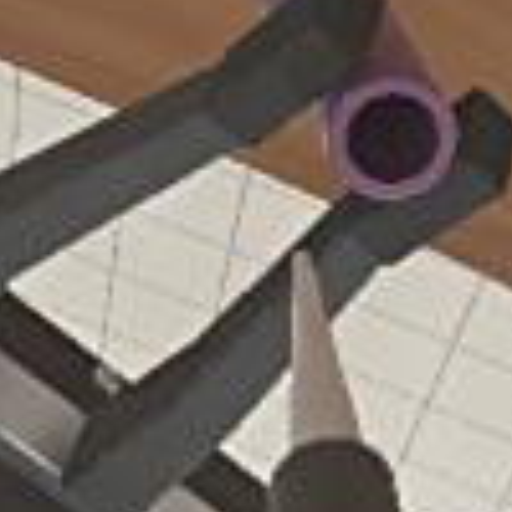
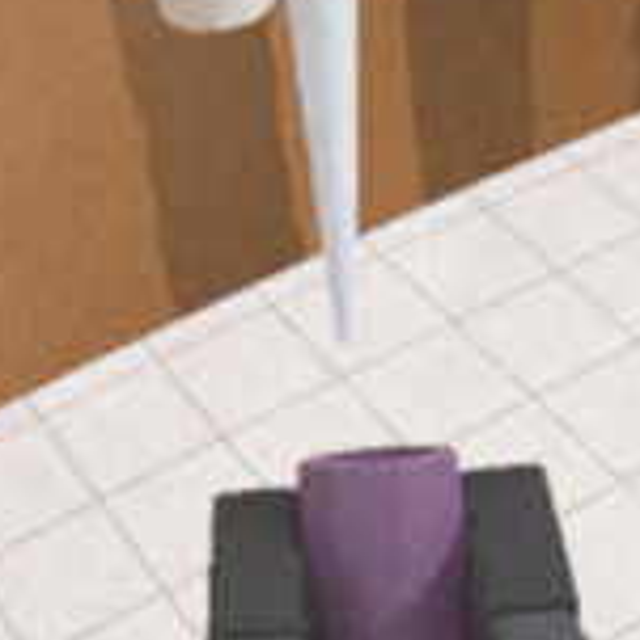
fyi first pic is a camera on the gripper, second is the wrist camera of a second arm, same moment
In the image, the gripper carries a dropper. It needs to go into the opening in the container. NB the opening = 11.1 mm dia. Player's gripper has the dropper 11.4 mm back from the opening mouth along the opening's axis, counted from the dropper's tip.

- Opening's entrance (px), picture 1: (392, 138)
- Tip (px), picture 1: (301, 257)
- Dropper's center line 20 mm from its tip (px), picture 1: (313, 343)
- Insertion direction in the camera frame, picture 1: [-0.10, -0.56, 0.82]
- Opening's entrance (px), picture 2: (376, 454)
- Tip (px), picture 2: (346, 342)
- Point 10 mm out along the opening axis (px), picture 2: (366, 348)
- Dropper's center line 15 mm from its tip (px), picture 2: (333, 161)
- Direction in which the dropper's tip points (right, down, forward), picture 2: [0.07, 0.96, 0.29]
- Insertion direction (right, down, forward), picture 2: [0.09, 0.98, 0.20]
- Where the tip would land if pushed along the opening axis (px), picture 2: (359, 478)
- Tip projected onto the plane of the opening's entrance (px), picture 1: (292, 221)
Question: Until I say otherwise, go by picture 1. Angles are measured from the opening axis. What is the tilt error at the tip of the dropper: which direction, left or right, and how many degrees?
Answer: Right, 4°
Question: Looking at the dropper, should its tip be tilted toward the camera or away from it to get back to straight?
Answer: away
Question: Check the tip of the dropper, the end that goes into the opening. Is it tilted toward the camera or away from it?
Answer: Toward the camera
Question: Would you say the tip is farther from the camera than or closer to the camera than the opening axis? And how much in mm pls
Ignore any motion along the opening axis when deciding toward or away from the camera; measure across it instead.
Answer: 5 mm farther
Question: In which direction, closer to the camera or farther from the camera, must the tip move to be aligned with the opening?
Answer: Closer
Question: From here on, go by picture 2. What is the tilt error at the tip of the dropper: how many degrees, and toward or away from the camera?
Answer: 5° away from the camera
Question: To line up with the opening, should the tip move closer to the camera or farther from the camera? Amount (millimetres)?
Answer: 15 mm farther
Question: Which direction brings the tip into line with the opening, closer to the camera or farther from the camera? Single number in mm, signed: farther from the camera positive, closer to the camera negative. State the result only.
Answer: 15
